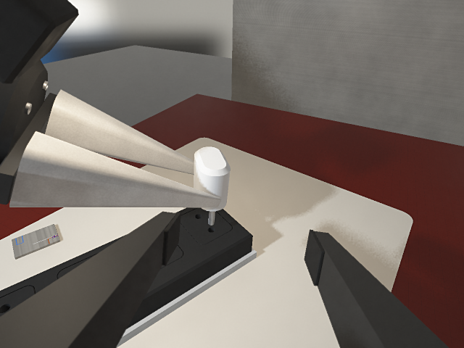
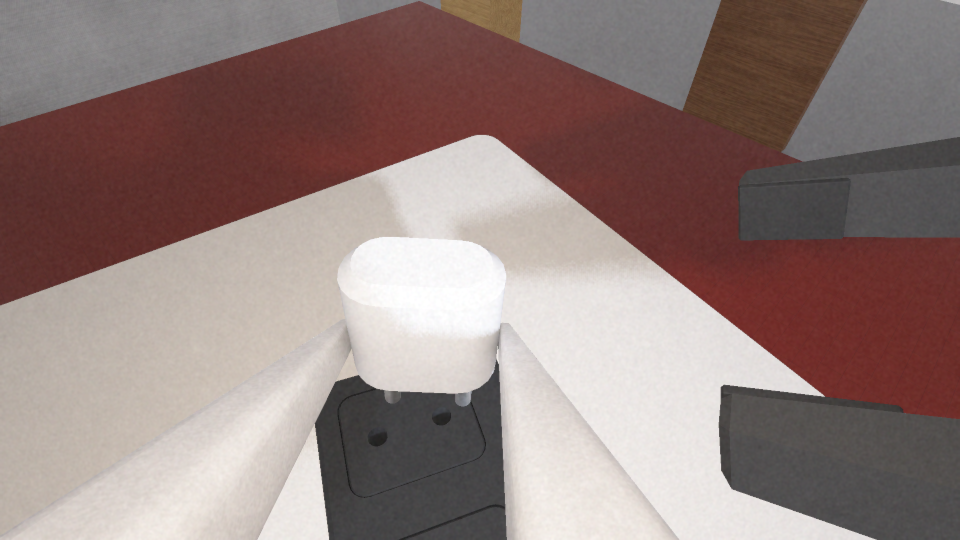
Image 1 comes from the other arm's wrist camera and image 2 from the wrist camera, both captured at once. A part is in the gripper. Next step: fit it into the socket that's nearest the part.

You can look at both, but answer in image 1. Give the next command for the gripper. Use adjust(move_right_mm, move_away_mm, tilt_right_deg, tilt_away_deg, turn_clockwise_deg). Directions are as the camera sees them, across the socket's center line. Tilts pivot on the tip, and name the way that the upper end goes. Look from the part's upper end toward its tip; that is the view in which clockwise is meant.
adjust(-3.0, 5.5, -5, 1, -20)
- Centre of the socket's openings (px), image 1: (204, 222)
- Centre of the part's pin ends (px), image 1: (208, 214)
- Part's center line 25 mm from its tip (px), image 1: (210, 188)
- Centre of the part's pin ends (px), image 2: (428, 398)
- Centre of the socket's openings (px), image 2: (410, 426)
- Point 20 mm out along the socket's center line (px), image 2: (402, 392)
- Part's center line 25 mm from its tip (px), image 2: (425, 341)
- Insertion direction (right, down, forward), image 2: [-0.02, 0.68, 0.74]
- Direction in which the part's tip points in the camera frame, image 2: [-0.06, 0.73, 0.68]
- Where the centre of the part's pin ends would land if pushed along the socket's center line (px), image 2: (431, 420)
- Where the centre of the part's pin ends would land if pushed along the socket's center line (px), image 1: (208, 227)
